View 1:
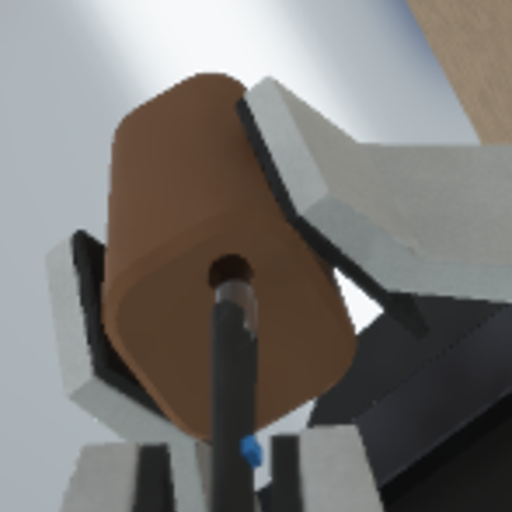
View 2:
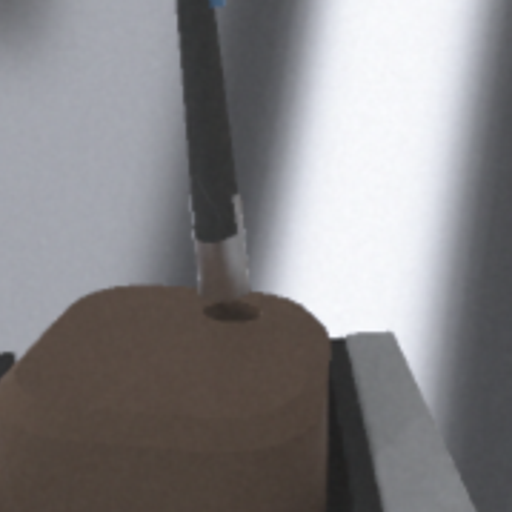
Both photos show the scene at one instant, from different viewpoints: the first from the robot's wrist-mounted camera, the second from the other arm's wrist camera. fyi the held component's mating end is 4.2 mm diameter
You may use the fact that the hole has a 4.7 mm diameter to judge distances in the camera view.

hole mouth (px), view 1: [230, 275]
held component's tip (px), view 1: [235, 296]
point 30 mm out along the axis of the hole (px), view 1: [262, 457]
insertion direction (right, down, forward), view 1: [-0.15, -0.29, 0.95]
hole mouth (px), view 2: [232, 310]
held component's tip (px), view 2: [224, 293]
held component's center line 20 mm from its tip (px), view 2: [200, 51]
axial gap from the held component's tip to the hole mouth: 2 mm
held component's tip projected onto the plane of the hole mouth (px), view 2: [224, 316]
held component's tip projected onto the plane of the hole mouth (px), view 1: [233, 287]
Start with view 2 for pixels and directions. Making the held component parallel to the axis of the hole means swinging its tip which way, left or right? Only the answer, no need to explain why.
left
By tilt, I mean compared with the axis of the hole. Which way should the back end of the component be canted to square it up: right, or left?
It should be canted right.
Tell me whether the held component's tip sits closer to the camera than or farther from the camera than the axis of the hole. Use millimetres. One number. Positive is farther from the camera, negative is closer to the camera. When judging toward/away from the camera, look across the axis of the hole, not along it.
-1
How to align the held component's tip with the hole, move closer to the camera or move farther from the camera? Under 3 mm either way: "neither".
neither
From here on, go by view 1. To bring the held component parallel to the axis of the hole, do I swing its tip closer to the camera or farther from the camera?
farther
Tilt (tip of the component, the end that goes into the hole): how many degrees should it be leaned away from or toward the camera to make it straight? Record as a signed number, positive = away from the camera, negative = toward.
3.0°
